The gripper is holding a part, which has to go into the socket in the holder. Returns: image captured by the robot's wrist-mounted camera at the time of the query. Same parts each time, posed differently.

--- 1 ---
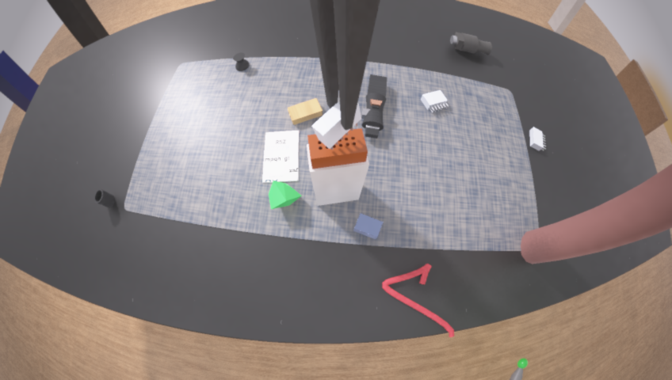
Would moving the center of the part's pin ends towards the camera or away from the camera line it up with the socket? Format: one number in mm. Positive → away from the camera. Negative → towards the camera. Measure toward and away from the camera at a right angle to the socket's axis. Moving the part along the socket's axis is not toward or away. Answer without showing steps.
-2
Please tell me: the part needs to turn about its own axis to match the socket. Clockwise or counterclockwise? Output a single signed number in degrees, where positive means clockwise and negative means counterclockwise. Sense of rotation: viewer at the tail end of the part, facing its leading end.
+34
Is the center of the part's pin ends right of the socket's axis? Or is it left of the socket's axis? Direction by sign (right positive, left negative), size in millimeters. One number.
+4
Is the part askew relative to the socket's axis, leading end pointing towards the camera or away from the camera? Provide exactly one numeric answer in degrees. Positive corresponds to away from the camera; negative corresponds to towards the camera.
+9
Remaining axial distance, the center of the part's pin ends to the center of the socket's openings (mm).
8 mm

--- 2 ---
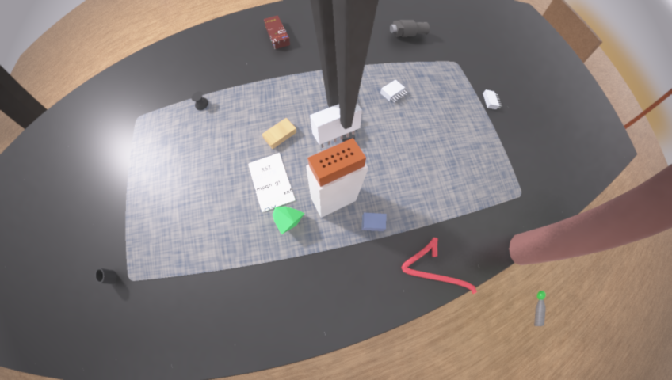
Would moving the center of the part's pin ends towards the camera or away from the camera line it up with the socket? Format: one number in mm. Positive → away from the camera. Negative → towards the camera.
0
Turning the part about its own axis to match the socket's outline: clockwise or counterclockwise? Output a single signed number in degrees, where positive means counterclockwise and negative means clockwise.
0
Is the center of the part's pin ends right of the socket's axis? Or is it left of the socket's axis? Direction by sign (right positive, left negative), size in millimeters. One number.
0
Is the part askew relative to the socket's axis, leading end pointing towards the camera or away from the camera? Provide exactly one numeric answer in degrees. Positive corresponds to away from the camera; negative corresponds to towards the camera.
0
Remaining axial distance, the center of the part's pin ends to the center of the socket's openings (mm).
27 mm

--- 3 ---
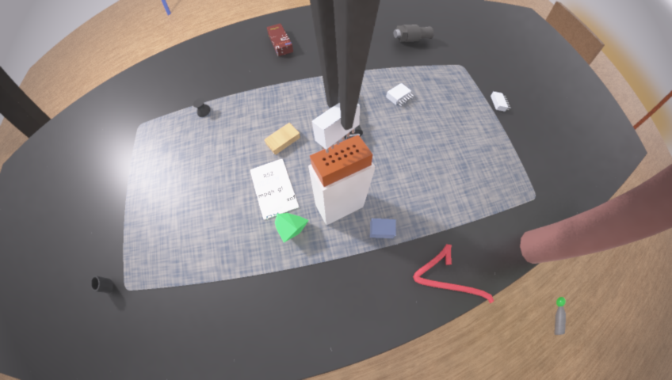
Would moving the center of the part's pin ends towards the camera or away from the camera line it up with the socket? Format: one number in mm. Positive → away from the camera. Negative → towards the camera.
-4
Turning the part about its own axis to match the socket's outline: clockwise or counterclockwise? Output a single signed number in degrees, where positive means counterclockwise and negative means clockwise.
-16
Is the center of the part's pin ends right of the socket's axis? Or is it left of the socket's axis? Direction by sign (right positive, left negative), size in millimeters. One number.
-2
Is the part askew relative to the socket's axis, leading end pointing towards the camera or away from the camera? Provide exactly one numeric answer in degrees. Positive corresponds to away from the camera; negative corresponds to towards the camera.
0
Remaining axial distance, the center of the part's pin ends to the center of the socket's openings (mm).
13 mm

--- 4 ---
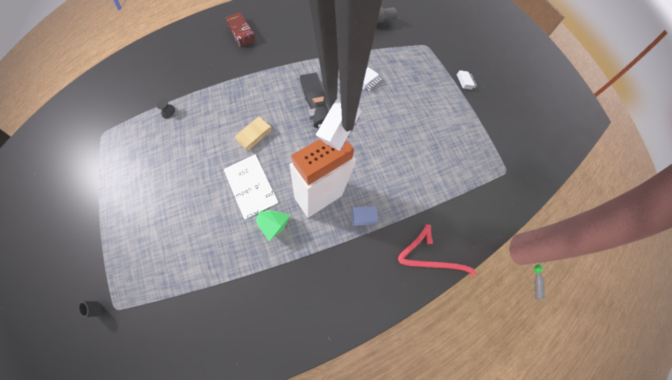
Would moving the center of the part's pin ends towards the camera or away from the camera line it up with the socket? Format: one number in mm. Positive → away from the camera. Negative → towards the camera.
-10
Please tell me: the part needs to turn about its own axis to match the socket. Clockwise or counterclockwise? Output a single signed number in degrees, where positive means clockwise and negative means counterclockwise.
+22
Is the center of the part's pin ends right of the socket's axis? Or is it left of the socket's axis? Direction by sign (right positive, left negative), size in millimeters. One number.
+17
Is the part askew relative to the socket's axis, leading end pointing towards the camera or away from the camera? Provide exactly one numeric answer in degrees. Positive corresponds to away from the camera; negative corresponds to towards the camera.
+16
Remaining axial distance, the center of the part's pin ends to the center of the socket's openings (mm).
12 mm

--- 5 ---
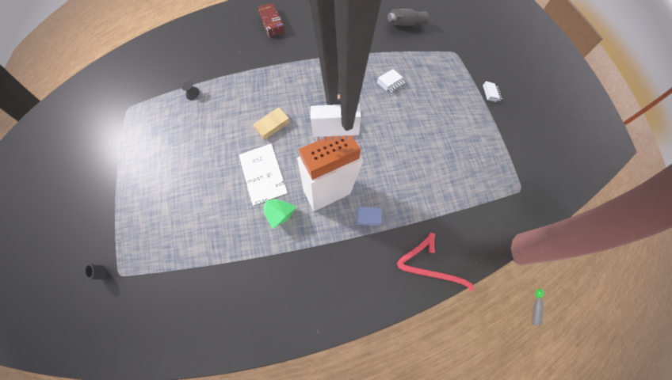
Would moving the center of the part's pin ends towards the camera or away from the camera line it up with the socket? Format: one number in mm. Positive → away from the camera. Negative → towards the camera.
-3
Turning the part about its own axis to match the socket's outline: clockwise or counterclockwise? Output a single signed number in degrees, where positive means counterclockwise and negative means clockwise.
+25
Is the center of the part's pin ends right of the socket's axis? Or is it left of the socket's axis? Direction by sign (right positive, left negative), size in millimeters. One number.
+5
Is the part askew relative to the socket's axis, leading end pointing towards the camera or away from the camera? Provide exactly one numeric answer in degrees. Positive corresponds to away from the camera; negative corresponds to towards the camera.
-2
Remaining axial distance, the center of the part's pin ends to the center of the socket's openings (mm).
13 mm

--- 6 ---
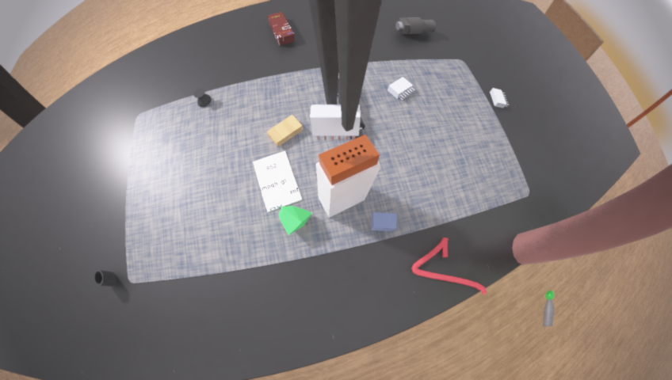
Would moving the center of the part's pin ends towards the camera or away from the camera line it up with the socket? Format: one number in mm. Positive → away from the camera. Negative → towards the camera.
-4
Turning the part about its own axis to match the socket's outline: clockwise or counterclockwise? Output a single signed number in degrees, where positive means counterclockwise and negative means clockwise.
+28
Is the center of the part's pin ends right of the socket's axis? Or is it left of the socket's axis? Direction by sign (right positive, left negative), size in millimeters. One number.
-10
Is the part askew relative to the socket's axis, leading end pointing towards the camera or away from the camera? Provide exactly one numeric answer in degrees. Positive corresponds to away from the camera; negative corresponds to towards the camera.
-1
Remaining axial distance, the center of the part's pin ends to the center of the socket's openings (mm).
18 mm

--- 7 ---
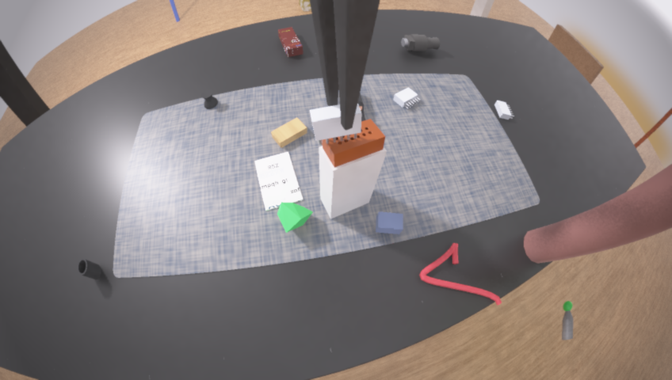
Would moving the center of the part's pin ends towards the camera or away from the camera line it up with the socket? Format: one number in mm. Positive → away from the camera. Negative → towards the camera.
+6
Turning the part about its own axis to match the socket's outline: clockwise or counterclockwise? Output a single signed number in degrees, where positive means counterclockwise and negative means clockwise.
+14
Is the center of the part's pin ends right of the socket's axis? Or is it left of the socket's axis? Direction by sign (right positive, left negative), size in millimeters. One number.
-12
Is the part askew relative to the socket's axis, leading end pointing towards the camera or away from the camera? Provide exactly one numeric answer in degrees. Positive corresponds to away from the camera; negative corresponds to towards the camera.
+6
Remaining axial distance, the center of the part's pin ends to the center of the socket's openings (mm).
3 mm
